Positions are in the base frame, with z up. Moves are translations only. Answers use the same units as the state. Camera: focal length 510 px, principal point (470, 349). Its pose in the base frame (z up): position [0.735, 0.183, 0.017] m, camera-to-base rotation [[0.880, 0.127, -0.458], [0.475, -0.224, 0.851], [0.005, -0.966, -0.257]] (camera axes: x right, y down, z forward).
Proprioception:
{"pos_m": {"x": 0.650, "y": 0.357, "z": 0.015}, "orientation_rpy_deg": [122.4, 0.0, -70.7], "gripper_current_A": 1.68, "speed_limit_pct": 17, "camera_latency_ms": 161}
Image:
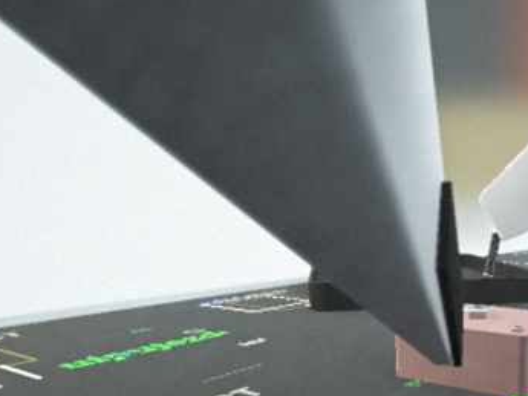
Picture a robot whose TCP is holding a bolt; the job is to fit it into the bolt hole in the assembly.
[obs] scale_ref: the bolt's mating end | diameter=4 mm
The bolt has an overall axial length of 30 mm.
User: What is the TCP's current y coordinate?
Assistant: 0.357 m

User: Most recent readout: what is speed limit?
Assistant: 17%
